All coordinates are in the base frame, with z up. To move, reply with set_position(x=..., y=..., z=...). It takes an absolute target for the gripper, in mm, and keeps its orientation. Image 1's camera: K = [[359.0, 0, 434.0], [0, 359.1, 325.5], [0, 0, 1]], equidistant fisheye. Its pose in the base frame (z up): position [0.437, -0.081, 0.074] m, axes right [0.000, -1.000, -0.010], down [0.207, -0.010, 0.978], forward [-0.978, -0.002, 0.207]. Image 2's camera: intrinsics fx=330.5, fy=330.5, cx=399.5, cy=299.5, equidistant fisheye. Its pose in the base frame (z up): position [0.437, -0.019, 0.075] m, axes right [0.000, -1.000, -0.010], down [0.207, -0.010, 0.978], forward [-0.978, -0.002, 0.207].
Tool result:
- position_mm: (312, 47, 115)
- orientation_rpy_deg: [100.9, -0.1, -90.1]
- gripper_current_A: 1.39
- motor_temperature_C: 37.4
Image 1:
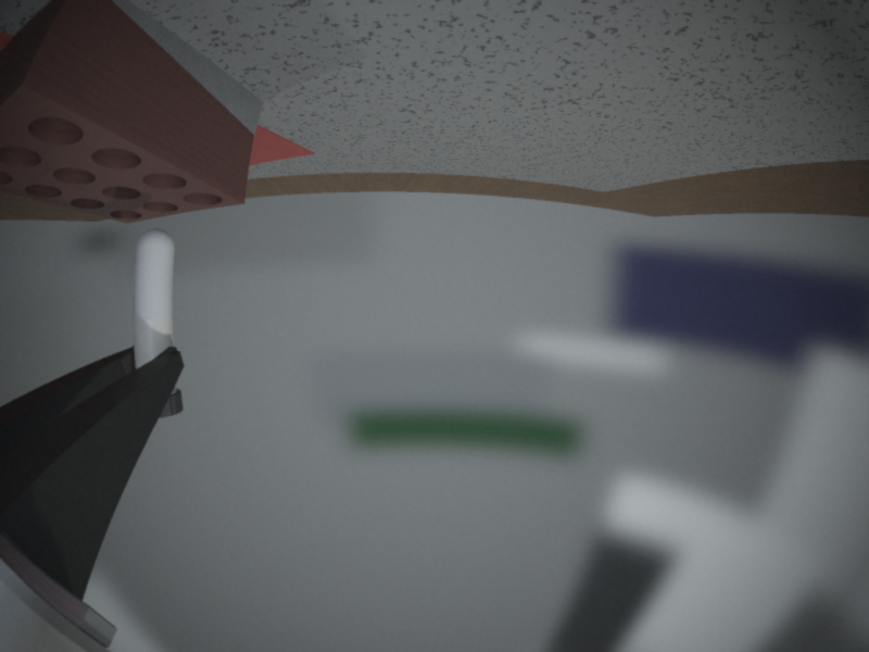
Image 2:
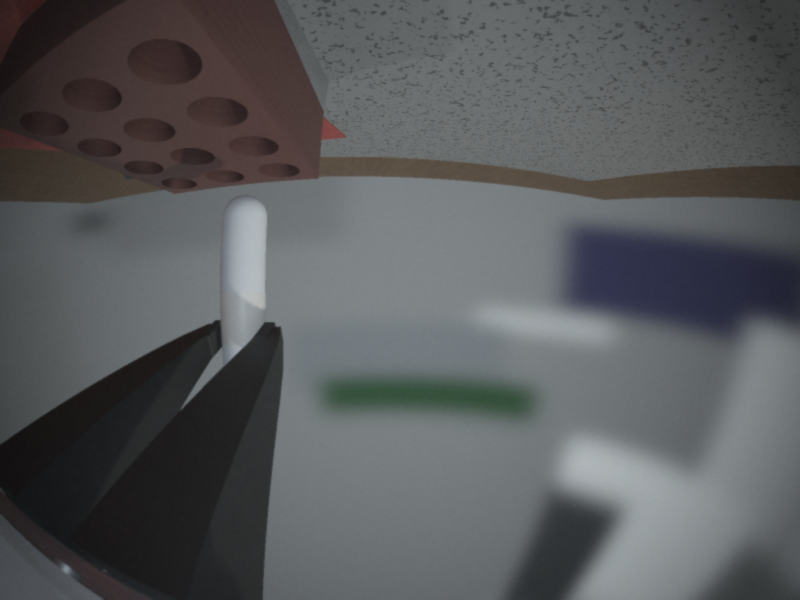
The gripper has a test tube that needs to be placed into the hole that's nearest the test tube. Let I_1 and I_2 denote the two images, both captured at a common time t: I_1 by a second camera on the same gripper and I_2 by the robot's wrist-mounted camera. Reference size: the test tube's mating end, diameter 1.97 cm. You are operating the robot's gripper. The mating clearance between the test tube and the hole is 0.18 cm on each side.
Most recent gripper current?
1.39 A
